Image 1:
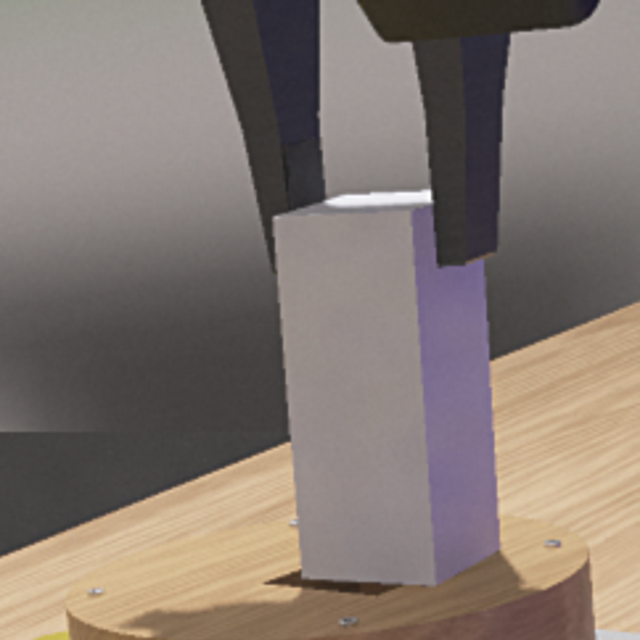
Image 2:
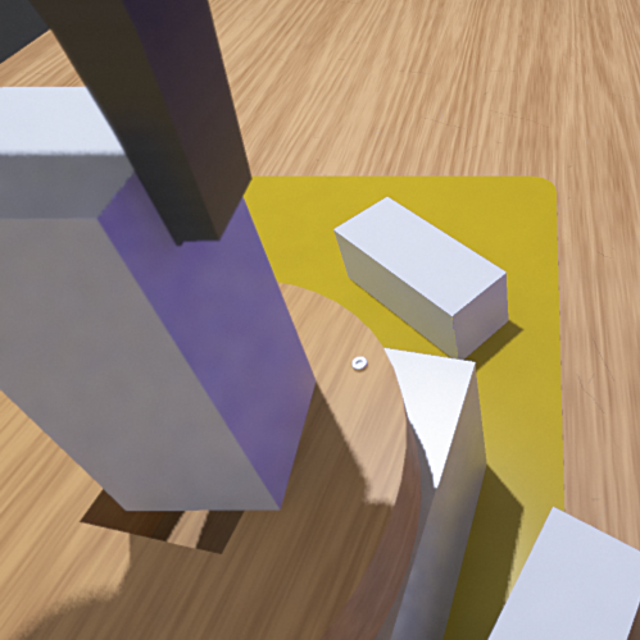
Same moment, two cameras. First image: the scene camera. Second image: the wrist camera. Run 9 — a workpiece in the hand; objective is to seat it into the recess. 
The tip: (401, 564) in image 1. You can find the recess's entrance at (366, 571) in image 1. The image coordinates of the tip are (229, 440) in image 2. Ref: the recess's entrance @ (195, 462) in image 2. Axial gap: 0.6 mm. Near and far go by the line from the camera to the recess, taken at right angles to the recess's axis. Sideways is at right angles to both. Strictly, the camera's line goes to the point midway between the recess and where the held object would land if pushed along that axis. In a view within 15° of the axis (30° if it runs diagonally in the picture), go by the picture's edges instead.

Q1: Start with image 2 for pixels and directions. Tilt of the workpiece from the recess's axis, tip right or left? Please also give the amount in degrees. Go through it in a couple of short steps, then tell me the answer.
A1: Tip at (229, 440)
50 mm back along its center line: (142, 305)
If it were straight, that would be at (136, 305)
The difference has a component of 5.2 px right
At about 6.16 px/mm, that's 5.2 / 6.16 = 0.8 mm
Its rear end leans asin(0.8 / 50) = 1° that way, so its tip points left
So: 1 degree left
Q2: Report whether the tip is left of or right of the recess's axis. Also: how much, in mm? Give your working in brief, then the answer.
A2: Tip at (229, 440), recess at (195, 462)
Gap along the axis ≈ 0.6 mm
Pushed straight in, it lands at (230, 441)
Its miss has a component of 40.5 px right
Scale that way ≈ 4.83 px/mm
Offset = 40.5 / 4.83 = 8.4 mm
So: 8.4 mm right
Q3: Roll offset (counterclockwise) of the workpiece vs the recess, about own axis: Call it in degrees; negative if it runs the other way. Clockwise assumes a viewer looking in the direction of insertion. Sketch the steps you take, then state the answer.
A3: Across its tip, its midline runs from (159, 440) to (299, 439)
Matched to the recess, that would run from (166, 427) to (294, 453)
So it's rolled about 12° counterclockwise
So: 12
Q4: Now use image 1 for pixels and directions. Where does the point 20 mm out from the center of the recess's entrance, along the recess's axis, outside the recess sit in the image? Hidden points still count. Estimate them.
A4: (358, 489)
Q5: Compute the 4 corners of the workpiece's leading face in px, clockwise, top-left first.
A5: (301, 578), (369, 543), (501, 549), (436, 586)
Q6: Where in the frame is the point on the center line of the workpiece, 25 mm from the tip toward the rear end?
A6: (394, 461)
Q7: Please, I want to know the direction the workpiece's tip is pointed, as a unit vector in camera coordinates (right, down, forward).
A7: [0.13, 0.96, 0.25]
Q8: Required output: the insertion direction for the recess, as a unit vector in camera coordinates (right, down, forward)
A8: [0.14, 0.96, 0.23]
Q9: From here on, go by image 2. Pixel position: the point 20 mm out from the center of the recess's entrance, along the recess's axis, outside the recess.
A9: (159, 417)
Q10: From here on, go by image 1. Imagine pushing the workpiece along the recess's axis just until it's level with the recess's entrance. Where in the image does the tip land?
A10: (401, 566)
